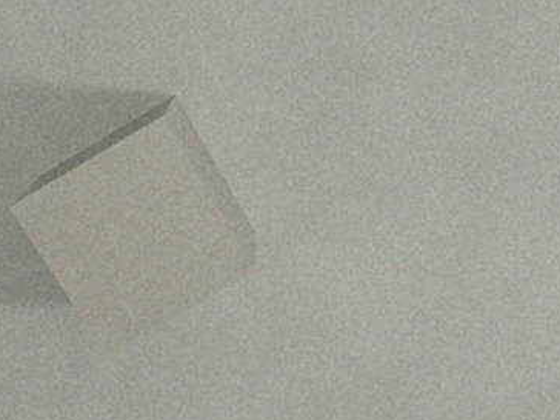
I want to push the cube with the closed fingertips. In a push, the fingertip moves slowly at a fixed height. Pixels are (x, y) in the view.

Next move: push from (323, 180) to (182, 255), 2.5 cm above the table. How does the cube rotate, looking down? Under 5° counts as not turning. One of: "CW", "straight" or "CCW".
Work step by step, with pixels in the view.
In the view, it goes mostly left.
The center of mass is at (142, 220).
The push's line passes below the center of mass.
Pushing left, below the center of mass, turns it clockwise.
Answer: CW
